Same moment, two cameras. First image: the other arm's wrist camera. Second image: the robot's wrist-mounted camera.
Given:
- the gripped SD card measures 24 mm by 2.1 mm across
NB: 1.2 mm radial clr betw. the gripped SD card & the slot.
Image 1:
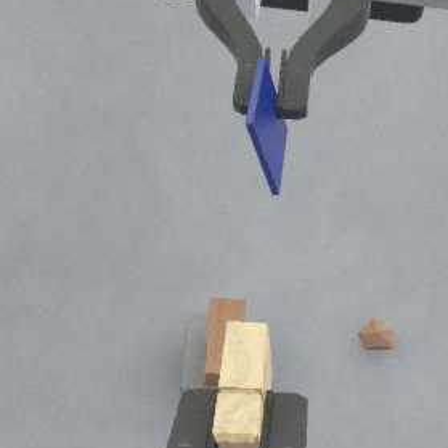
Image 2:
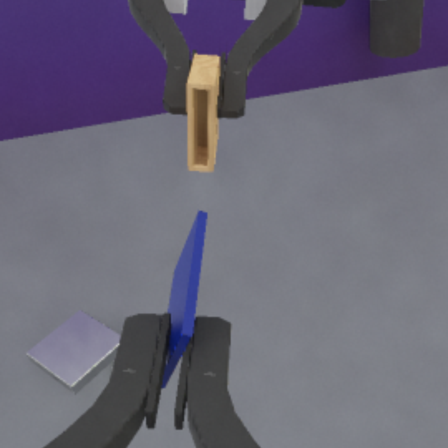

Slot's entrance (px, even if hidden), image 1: (252, 350)
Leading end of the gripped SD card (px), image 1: (263, 161)
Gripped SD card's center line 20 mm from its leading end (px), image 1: (270, 118)
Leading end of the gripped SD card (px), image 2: (189, 243)
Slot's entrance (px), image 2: (200, 130)
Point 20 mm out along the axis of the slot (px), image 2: (194, 163)
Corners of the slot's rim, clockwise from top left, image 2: (193, 89), (208, 91), (207, 166), (193, 165)
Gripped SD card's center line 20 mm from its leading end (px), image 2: (179, 313)
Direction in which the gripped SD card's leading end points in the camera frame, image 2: [0.01, -0.77, 0.64]
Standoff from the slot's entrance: 55.2 mm
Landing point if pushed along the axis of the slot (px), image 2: (208, 131)
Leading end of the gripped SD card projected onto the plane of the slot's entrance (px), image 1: (241, 350)

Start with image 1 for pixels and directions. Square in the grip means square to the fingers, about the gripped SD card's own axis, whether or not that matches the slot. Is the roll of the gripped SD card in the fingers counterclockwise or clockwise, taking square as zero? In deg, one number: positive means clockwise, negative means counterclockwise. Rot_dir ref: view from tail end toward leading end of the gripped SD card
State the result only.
16

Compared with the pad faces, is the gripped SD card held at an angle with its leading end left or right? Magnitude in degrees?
1 degree left

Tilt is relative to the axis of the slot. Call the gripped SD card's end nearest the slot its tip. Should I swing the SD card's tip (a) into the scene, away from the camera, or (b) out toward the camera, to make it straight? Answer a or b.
a

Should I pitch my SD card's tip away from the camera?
Yes.

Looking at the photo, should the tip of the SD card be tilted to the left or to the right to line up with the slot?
To the right.

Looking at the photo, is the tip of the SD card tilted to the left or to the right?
To the left.

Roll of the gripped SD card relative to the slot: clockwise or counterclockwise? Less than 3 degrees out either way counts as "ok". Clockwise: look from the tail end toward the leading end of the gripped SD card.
Clockwise
